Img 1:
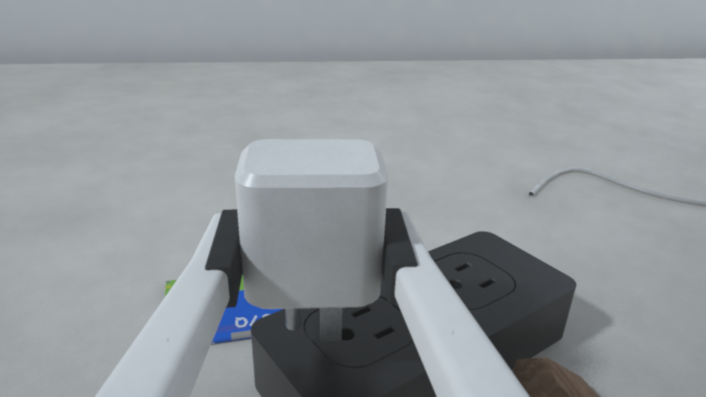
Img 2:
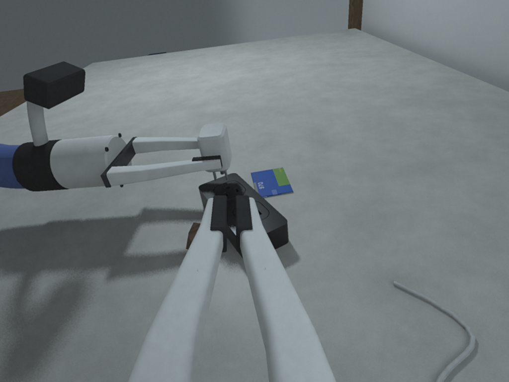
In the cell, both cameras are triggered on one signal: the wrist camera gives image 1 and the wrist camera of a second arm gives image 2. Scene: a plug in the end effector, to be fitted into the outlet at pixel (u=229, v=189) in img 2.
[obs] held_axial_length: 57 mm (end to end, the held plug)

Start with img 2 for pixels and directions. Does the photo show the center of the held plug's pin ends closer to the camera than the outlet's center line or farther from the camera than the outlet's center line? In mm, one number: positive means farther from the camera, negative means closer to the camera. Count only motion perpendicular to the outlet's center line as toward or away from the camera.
17.1
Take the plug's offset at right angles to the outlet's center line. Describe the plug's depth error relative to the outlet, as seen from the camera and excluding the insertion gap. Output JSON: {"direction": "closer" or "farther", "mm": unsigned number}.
{"direction": "farther", "mm": 17.1}
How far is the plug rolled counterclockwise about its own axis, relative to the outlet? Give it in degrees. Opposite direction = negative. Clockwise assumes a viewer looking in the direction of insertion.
-32
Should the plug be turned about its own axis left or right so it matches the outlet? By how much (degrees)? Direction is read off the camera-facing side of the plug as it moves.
32° right
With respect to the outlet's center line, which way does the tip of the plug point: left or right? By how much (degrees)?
1° right
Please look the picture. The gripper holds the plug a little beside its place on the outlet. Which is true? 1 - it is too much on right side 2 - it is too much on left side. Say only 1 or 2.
2
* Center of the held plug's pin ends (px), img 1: (313,325)
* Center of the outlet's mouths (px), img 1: (360,327)
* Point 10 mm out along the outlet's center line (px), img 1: (361,302)
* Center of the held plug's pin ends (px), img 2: (221,176)
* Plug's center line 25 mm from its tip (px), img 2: (217,156)
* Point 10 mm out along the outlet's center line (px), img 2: (228,182)
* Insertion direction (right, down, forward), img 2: [0.11, 0.82, 0.56]
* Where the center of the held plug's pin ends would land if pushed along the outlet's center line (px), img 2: (223,182)
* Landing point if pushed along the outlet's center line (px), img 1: (313,347)
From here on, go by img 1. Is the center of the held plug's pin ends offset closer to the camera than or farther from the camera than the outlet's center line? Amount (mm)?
9.8 mm closer
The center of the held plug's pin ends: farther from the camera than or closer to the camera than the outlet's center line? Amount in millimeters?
9.8 mm closer
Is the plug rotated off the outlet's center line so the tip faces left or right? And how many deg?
0°
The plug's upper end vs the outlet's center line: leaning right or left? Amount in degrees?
0°
